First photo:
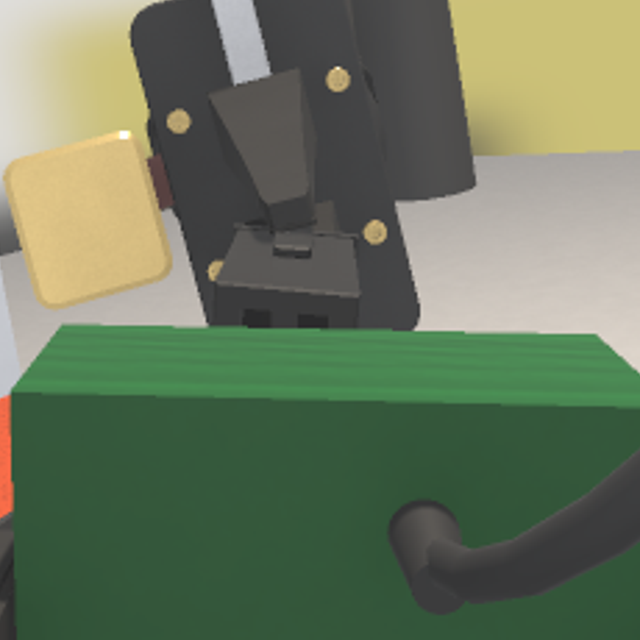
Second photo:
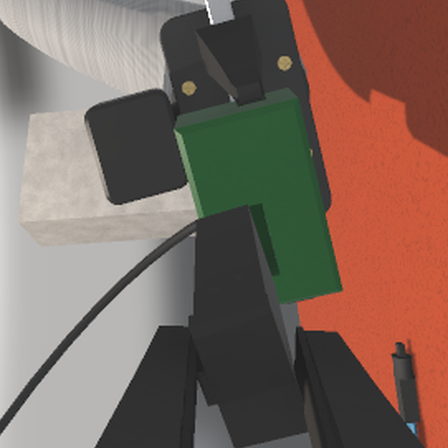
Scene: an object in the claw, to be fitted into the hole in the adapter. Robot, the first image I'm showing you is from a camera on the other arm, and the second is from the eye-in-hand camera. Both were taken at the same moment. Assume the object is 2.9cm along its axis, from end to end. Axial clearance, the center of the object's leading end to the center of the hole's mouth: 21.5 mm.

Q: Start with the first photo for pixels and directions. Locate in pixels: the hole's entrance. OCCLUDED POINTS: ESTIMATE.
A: x=392, y=429
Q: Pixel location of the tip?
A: x=283, y=327
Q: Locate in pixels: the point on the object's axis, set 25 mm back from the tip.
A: x=292, y=269
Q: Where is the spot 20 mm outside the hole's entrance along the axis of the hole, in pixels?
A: x=368, y=349
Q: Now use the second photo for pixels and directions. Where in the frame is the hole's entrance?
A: x=249, y=244
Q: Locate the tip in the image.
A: x=236, y=252
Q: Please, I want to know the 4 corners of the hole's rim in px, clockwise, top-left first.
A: x=217, y=213, x=262, y=203, x=280, y=274, x=236, y=284
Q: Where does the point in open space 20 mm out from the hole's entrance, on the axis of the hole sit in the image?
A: x=257, y=293
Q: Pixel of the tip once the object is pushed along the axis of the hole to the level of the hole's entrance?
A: x=230, y=206
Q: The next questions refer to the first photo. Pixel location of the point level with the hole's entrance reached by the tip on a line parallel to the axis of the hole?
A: x=285, y=407
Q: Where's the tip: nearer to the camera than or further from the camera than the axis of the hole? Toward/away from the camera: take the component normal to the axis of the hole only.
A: Nearer
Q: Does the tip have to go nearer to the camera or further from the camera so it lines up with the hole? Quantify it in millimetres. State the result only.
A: Further, 3 mm
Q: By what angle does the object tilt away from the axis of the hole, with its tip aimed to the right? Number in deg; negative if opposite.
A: -3
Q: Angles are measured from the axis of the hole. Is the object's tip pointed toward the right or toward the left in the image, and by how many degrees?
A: Toward the left, 3°
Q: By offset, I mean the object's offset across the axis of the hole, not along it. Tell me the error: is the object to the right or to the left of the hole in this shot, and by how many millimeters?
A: To the left, 8 millimeters
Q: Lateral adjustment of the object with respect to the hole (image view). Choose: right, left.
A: Right
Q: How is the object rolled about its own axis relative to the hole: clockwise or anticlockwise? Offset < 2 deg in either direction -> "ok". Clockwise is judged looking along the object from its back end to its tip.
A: Anticlockwise
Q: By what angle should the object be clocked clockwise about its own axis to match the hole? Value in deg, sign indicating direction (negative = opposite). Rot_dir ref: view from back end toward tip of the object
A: 4
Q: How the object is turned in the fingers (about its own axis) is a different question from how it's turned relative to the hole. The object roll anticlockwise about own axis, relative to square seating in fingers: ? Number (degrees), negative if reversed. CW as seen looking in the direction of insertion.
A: 18
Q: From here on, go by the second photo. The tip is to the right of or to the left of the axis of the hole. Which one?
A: Left
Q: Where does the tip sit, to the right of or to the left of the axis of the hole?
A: Left
